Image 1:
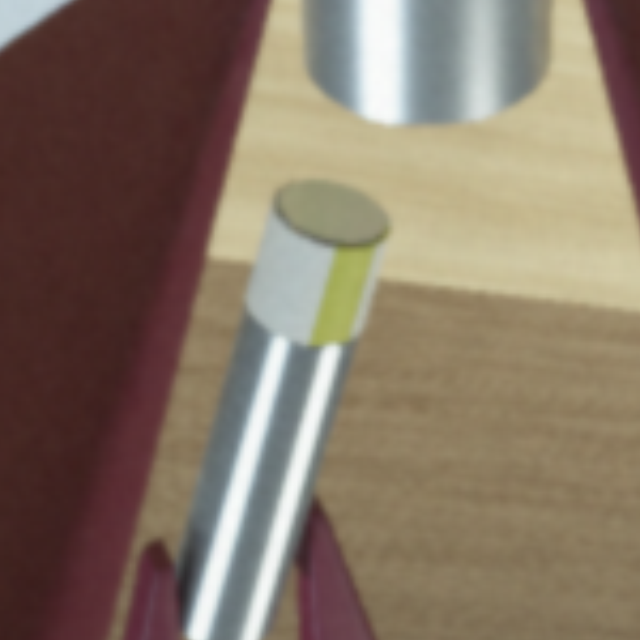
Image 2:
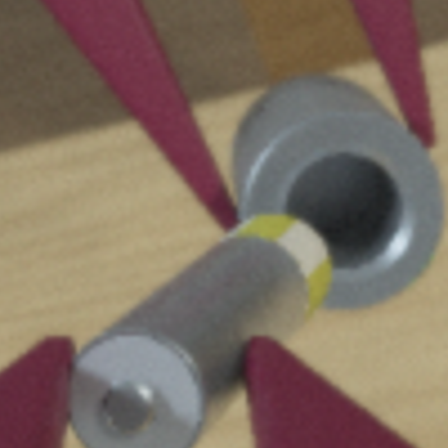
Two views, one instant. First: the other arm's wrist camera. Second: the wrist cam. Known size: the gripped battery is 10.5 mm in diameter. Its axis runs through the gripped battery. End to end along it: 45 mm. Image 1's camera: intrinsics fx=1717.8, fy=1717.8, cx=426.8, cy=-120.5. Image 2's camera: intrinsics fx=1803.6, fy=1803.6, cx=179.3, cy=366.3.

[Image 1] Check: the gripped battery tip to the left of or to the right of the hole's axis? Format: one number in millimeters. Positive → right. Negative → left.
-8.0
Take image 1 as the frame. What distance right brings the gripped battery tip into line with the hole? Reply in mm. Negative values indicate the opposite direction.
+8.0
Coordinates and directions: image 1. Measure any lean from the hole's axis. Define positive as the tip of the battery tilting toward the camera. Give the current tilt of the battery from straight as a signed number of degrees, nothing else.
-6
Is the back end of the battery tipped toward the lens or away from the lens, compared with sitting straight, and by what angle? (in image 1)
Toward the lens, 6°
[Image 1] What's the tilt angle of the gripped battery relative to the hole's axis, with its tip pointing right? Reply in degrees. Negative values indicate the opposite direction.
+15
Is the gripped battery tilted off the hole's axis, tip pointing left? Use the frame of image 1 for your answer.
No
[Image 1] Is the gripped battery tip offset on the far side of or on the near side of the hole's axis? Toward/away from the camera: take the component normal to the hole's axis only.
Near side
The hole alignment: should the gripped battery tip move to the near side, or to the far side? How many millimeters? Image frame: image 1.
Far side, 0.8 mm
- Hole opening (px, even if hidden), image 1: (427, 56)
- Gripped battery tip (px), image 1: (332, 209)
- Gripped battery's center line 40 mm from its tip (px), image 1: (230, 574)
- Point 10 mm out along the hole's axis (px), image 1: (427, 157)
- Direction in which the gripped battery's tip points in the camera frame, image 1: [0.26, -0.91, -0.33]
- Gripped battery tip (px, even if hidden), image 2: (275, 269)
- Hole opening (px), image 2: (344, 213)
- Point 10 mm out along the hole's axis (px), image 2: (355, 233)
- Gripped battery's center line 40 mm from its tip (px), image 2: (150, 387)
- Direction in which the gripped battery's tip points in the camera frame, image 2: [0.27, -0.26, 0.93]
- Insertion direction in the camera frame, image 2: [-0.01, -0.26, 0.96]
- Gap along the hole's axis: 14.7 mm
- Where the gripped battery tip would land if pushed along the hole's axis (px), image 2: (266, 238)
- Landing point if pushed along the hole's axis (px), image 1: (328, 63)
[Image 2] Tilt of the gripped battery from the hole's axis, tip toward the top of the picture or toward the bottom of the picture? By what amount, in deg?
0°
